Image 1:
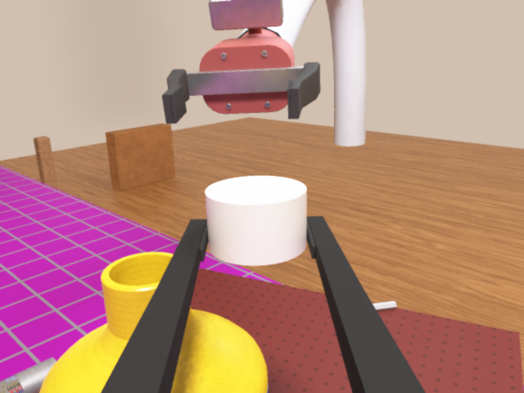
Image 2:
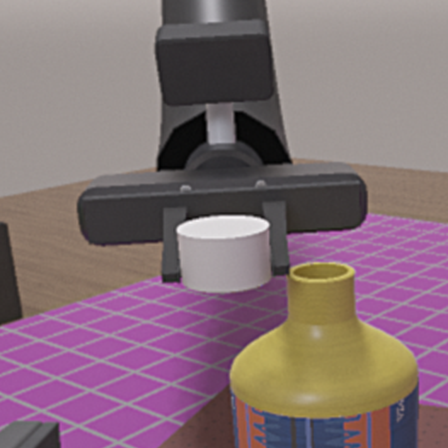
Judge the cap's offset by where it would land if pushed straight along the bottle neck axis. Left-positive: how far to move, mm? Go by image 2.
-34.0 mm

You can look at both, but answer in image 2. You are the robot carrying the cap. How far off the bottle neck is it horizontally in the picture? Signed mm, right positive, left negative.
-34.0 mm

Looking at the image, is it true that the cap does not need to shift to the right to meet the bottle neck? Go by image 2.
No

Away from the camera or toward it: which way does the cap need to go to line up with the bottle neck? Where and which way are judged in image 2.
away
